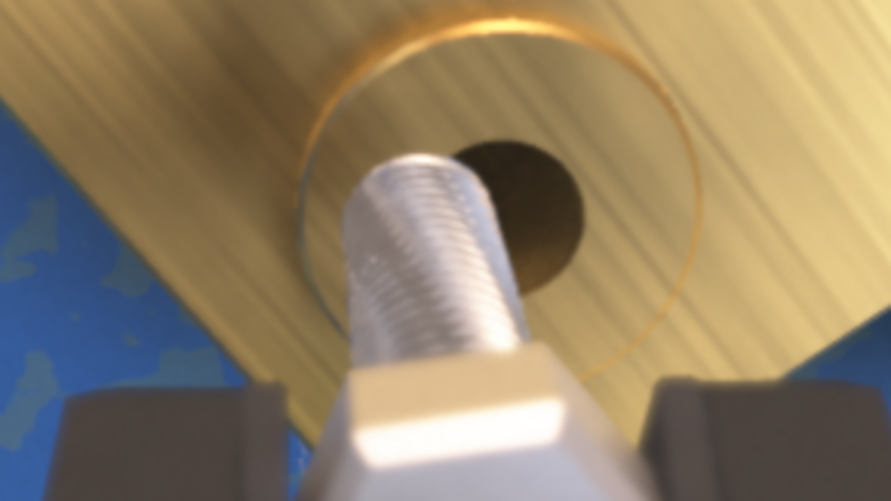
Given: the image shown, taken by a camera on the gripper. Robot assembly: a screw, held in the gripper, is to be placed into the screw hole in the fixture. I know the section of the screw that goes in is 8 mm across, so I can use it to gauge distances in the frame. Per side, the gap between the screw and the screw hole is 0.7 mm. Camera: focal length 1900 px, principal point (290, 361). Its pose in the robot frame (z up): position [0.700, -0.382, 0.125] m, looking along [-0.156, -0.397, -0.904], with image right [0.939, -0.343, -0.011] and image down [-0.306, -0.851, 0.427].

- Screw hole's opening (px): (499, 221)
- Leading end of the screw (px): (417, 224)
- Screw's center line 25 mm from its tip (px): (461, 468)
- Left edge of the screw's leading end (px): (344, 239)
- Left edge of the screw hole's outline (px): (415, 238)
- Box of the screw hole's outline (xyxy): [413, 139, 585, 300]
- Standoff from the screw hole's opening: 6.4 mm
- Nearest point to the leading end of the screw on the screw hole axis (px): (510, 265)
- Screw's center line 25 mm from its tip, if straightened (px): (448, 454)
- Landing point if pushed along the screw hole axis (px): (411, 181)
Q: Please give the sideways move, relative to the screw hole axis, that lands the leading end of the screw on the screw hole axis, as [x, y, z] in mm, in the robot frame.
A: [3.8, -3.8, 0.0]
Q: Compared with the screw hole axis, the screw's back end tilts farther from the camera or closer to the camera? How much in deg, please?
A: Farther, 2°
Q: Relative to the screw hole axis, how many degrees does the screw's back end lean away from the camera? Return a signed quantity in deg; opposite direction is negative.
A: 2
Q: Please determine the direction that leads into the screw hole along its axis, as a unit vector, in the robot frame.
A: [0.00, 0.00, -1.00]
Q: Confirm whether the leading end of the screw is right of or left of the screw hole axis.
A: Left
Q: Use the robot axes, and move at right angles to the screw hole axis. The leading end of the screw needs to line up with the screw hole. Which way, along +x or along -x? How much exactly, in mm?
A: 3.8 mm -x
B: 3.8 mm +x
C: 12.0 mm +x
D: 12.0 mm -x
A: B
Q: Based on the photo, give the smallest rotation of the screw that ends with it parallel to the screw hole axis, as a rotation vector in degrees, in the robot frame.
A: [-2, -1, 0]
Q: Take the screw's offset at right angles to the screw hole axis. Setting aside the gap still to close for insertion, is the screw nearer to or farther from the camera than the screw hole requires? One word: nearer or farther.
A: nearer
